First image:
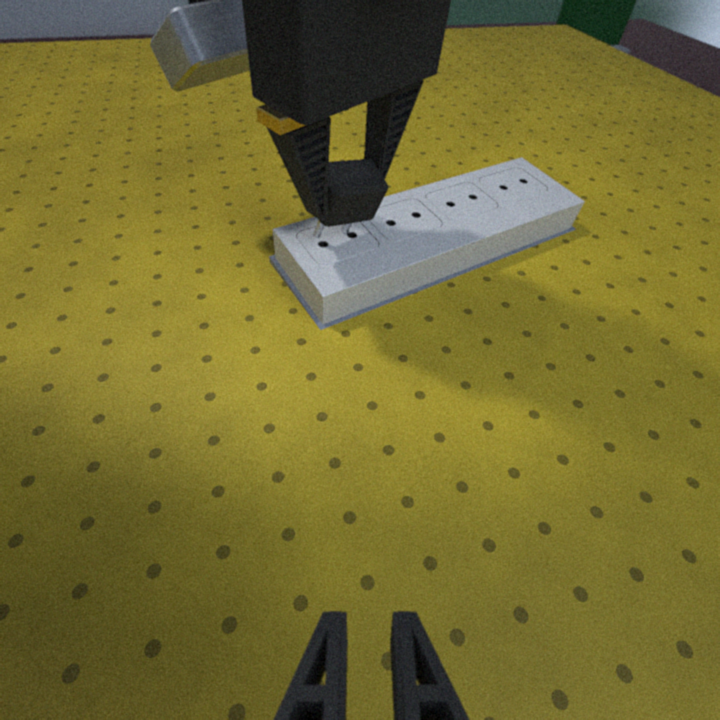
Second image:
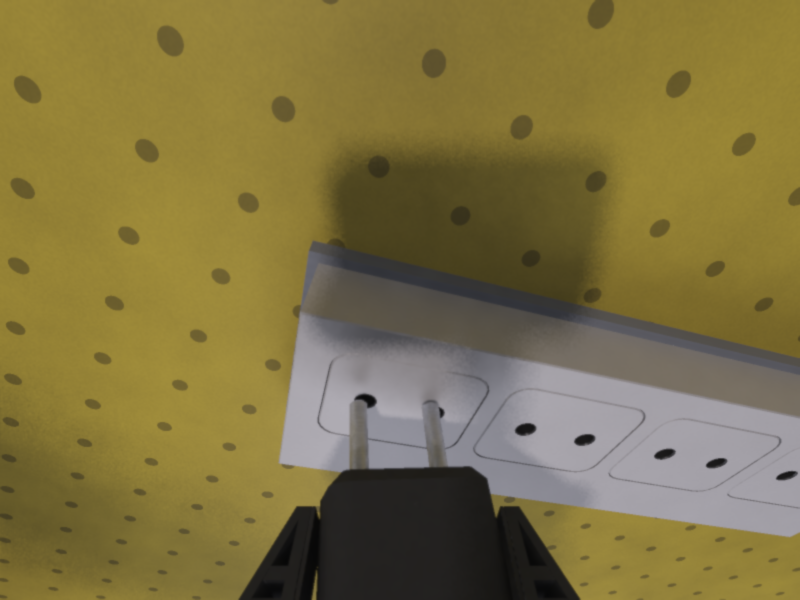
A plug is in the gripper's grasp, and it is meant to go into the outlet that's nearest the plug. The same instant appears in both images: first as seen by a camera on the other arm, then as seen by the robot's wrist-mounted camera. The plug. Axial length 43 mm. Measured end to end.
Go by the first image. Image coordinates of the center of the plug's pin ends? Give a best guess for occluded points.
(330, 233)
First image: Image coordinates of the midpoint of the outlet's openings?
(337, 239)
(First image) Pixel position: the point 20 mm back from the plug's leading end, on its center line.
(341, 207)
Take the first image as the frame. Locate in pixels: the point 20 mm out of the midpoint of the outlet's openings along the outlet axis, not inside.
(339, 209)
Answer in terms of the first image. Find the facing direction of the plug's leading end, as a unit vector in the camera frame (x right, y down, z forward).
[-0.34, 0.46, 0.82]
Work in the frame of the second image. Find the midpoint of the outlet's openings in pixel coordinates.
(400, 407)
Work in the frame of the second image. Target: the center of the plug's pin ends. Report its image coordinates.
(394, 403)
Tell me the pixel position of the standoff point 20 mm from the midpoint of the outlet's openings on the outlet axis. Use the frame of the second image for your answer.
(400, 481)
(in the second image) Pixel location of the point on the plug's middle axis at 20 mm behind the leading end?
(402, 490)
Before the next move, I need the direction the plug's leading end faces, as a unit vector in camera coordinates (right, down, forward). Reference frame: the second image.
[-0.09, -0.78, 0.61]
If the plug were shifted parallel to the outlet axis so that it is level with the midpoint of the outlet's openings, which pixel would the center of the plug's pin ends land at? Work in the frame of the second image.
(394, 396)
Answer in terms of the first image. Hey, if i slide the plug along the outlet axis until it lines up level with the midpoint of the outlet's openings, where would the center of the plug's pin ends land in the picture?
(330, 236)
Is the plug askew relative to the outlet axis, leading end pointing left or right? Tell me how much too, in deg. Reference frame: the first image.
15 degrees left
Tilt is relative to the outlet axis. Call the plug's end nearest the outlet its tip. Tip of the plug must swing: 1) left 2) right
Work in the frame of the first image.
2
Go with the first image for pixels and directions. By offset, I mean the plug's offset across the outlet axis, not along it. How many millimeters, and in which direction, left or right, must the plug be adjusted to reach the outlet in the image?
4 mm, right
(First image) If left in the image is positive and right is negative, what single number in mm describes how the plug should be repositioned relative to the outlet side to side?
-4 mm
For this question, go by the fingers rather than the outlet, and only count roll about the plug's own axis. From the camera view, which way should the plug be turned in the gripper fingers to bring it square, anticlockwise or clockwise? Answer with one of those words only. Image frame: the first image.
anticlockwise
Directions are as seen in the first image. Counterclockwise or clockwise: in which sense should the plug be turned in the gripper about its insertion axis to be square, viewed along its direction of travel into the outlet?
Counterclockwise
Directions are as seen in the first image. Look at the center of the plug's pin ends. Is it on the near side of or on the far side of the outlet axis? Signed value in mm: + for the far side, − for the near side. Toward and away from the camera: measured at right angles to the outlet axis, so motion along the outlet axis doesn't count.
2
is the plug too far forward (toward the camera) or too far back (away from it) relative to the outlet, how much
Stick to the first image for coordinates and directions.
too far back, 2 mm
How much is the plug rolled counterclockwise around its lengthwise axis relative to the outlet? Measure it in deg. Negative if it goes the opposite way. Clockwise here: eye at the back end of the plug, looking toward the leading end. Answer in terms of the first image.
0
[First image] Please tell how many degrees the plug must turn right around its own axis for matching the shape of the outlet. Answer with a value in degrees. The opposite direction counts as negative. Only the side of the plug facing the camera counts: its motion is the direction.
0
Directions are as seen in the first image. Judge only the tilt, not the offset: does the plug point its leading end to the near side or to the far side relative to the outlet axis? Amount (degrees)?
8 degrees to the far side
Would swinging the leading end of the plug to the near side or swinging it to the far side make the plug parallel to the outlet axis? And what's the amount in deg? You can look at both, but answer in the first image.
8 degrees to the near side
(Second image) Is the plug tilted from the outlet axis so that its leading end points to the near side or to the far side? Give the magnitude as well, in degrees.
16 degrees to the near side
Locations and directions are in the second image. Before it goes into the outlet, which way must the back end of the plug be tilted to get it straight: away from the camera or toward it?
The back end must be tilted 16° toward the camera.
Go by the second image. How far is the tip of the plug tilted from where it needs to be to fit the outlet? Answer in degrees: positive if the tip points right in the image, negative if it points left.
-5°
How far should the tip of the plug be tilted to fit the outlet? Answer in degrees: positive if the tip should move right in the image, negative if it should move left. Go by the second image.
+5°
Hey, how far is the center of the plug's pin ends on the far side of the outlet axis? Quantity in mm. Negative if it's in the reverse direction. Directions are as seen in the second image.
-5
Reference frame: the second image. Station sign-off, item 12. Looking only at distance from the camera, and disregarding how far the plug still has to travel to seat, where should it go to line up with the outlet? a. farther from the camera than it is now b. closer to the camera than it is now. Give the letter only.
a
